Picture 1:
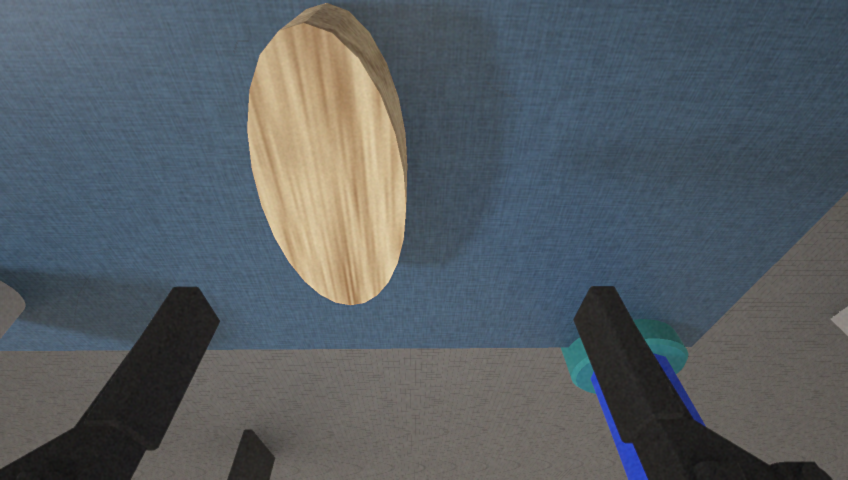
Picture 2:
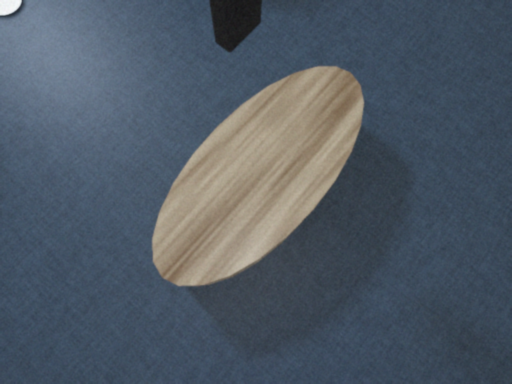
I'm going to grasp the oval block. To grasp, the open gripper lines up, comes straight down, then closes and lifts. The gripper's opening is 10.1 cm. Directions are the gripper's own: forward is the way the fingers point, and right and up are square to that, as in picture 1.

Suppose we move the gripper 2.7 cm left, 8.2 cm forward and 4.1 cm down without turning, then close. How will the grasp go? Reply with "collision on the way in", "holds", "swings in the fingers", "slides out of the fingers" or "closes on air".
holds

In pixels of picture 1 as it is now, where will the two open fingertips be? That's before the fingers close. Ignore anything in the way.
[256, 224] and [449, 225]
